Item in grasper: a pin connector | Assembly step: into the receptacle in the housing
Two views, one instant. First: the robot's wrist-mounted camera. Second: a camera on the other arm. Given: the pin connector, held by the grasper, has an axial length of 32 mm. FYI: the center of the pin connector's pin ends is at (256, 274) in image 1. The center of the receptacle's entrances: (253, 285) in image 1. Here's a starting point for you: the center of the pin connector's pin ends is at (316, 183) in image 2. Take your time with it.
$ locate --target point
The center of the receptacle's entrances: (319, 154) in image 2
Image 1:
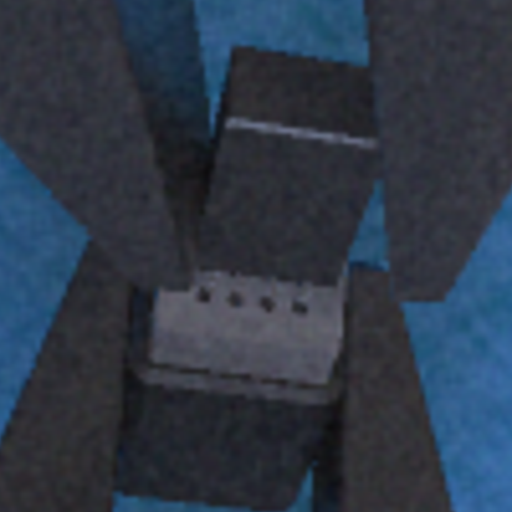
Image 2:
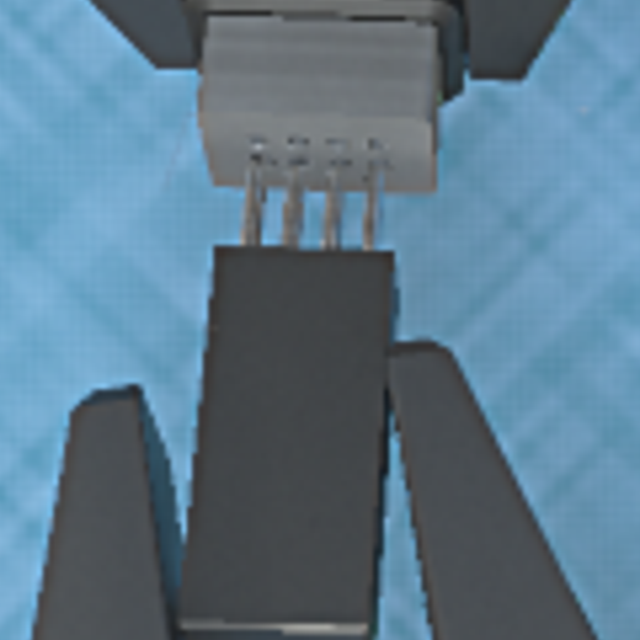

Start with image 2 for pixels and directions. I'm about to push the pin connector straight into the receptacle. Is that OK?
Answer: Yes. It's lined up and straight, so push it straight in.
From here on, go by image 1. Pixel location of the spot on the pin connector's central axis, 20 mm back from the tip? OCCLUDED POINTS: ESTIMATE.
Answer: (289, 168)
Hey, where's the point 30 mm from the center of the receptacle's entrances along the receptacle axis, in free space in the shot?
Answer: (302, 119)
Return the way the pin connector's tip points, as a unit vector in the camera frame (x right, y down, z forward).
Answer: [-0.29, 0.27, 0.92]
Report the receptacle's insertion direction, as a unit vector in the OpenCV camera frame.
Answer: [-0.29, 0.27, 0.92]
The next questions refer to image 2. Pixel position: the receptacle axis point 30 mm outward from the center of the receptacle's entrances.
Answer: (284, 583)
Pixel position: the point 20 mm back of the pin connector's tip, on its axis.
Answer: (292, 465)
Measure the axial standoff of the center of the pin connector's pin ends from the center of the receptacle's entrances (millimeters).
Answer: 2.2
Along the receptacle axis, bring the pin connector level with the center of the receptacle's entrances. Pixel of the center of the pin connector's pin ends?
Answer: (318, 154)
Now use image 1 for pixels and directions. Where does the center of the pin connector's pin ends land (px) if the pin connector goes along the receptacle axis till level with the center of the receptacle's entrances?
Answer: (253, 285)
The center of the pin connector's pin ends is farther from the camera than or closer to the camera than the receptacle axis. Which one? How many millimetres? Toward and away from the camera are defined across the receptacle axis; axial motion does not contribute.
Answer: 0.0 mm
